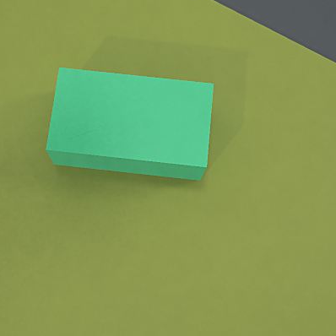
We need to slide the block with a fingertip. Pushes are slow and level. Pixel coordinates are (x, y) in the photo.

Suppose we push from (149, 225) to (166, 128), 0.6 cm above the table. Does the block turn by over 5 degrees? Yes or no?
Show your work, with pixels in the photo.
In the photo, it goes mostly up.
The center of mass is at (131, 125).
The push's line passes right of the center of mass.
Pushing up, right of the center of mass, turns it counterclockwise.
Answer: Yes
